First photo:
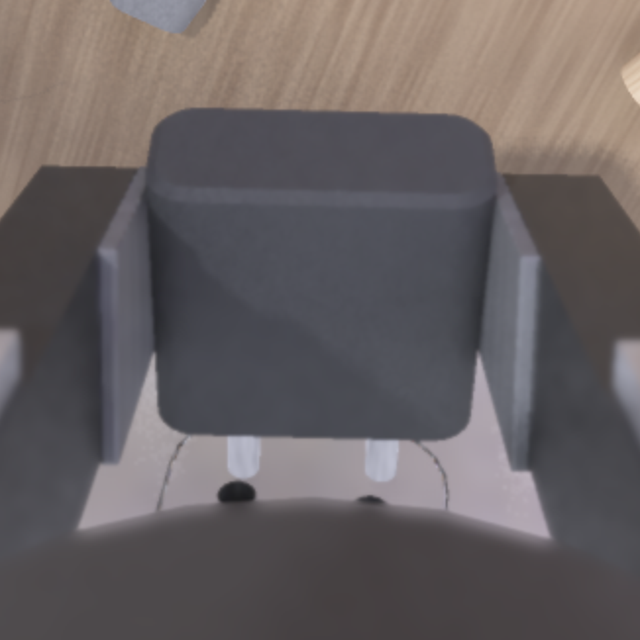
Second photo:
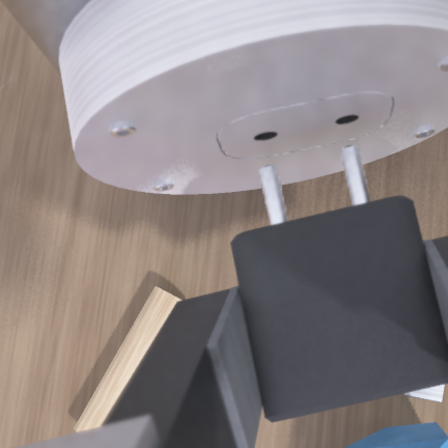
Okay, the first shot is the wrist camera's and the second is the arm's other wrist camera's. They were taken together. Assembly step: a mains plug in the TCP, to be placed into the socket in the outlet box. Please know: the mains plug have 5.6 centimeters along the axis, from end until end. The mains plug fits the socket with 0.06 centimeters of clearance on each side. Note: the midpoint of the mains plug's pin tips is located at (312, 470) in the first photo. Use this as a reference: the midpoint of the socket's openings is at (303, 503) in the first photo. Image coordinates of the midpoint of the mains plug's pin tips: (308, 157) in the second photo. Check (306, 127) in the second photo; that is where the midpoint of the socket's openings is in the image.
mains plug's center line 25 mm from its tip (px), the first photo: (316, 338)
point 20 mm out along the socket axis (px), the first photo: (305, 403)
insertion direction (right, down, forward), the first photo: [-0.02, 0.82, 0.58]
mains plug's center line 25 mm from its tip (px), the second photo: (331, 263)
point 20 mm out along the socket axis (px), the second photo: (325, 211)
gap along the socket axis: 7 mm
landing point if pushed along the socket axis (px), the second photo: (301, 128)
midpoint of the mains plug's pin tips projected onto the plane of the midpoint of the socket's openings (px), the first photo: (311, 504)

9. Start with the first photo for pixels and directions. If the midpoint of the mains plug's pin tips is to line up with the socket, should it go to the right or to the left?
left

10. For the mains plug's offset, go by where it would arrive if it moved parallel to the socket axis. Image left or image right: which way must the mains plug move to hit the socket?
Image left

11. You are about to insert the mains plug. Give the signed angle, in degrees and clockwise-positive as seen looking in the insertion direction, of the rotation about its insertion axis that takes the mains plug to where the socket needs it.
+6.4°

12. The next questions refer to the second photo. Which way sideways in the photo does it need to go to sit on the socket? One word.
right

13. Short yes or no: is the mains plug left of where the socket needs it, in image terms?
Yes
